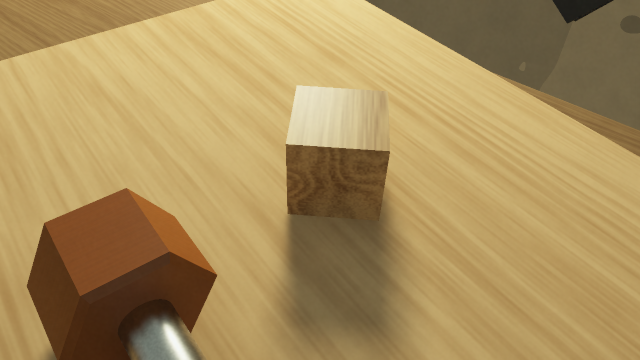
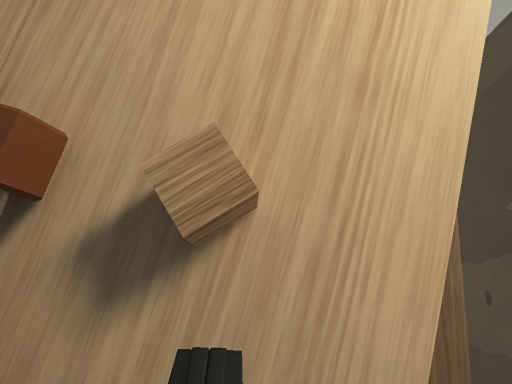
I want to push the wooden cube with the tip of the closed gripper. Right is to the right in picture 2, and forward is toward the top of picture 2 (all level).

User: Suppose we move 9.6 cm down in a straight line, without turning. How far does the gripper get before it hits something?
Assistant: All the way
